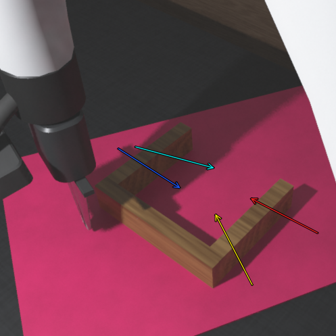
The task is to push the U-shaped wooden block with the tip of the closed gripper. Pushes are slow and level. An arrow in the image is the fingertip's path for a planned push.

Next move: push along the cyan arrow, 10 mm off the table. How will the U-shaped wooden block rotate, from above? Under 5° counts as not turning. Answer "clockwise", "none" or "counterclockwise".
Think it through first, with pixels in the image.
The push goes from [135, 146] to [213, 167].
In the image, it goes mostly right.
The center of mass is at [183, 207].
The push's line passes above the center of mass.
Pushing right, above the center of mass, turns it clockwise.
Answer: clockwise
